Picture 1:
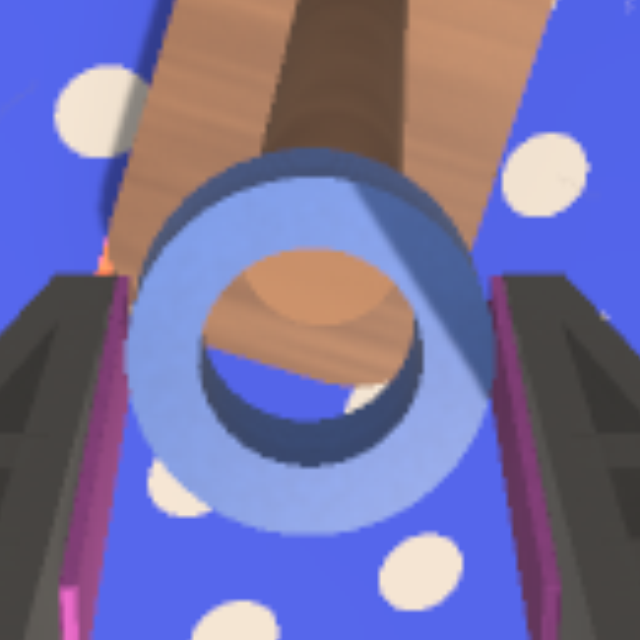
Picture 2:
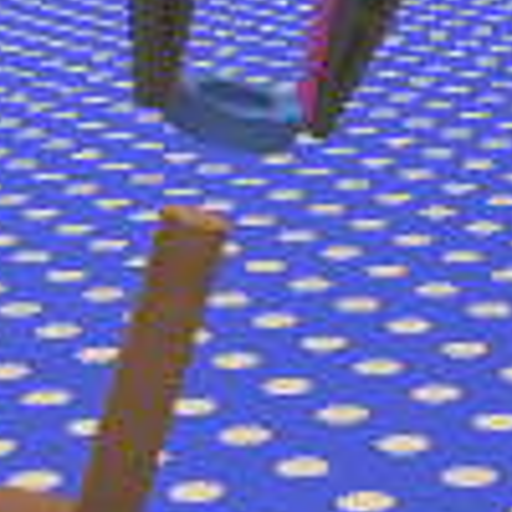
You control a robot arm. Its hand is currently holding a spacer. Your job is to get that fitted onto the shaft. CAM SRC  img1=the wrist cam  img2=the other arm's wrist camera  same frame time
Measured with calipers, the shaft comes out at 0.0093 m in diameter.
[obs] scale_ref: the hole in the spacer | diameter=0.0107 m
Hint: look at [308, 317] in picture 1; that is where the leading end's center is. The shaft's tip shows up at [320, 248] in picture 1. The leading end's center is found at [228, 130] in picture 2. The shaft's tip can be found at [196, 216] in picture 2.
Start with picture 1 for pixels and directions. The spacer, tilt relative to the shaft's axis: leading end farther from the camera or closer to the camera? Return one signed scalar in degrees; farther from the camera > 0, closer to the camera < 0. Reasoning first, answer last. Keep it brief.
Leading end at [308, 317]
10 mm back along its center line: [314, 405]
If it were straight, that would be at [294, 421]
The difference has a component of 17.5 px closer to the camera
At about 20.9 px/mm, that's 17.5 / 20.9 = 0.8 mm
Its tail end leans asin(0.8 / 10) = 5° that way, so its leading end points farther from the camera
Answer: 5
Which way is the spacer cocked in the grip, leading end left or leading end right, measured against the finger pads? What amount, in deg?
Left, 2 degrees
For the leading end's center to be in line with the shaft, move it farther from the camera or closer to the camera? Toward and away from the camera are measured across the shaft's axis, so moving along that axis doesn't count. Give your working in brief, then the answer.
Picture 1: leading end at [308, 317], shaft at [320, 248]
Picture 2: leading end at [228, 130], shaft at [196, 216]
Let g be the gap along the axis, d the offset away from picture 1's camera, and s the offset to the right in picture 1
s ≈ -0.1 mm
In picture 1 it looks 3.4 mm out along the axis: 0.41 g + 0.91 d = 3.4
In picture 2 it looks 11.6 mm out along the axis: 0.98 g + 0.22 d - 0.05 s = 11.6
Solving: g = 12.2 mm, d = -1.8 mm
Answer: Farther
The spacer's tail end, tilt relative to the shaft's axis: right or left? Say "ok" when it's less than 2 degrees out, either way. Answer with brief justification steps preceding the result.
Leading end at [308, 317]
10 mm back along its center line: [314, 405]
If it were straight, that would be at [294, 421]
The difference has a component of 18.1 px right
At about 22.53 px/mm, that's 18.1 / 22.53 = 0.8 mm
Its tail end leans asin(0.8 / 10) = 5° that way, so its leading end points left
Answer: Right
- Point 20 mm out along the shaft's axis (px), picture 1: [295, 433]
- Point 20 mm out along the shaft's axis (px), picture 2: [242, 70]
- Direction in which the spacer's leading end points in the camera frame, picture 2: [-0.27, 0.92, 0.27]
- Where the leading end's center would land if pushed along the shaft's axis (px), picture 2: [199, 221]
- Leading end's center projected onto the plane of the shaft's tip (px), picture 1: [321, 217]
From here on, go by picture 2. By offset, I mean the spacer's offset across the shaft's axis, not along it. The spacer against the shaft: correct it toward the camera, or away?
away
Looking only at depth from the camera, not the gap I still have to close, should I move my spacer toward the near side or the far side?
Toward the far side.
